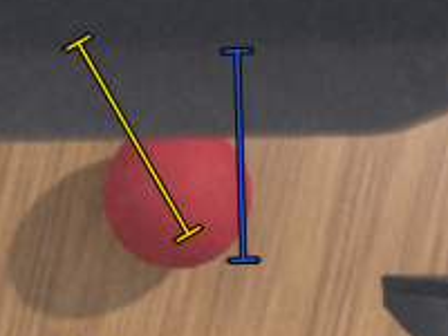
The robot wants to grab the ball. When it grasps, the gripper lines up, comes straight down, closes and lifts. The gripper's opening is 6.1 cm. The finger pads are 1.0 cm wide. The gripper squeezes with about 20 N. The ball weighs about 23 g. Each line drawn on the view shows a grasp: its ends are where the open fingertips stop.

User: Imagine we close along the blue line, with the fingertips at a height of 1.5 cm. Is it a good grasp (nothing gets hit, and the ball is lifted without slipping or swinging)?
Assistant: No
